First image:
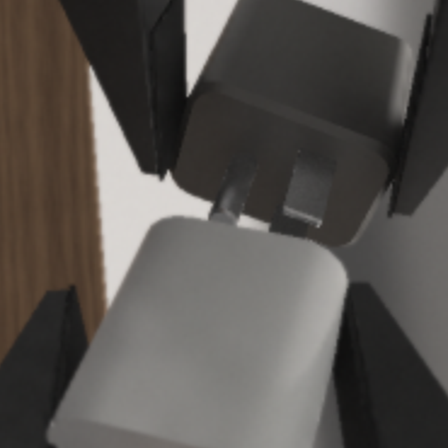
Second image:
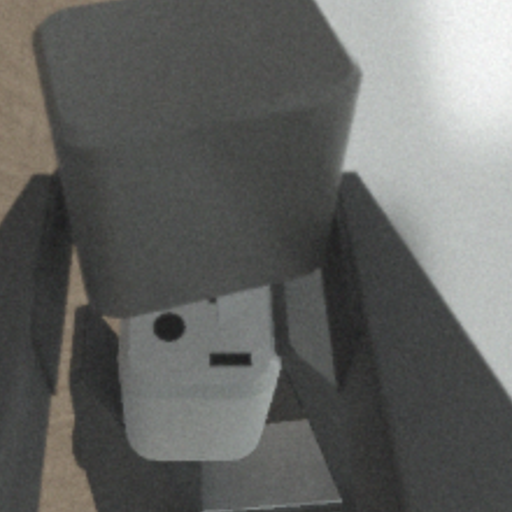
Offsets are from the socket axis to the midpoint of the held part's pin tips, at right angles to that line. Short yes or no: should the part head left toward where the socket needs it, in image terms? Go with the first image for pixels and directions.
No
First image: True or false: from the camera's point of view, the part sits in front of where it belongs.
False
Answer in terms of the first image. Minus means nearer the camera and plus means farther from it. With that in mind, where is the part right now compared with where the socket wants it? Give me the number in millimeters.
+1.1 mm
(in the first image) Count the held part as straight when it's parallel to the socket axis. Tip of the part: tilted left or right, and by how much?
Right by 2°
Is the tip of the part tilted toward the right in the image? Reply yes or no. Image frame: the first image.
yes
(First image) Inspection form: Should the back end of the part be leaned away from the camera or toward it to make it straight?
The back end should be leaned 3° toward the camera.
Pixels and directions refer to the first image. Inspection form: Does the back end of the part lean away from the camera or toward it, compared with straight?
The back end leans 3° away from the camera.
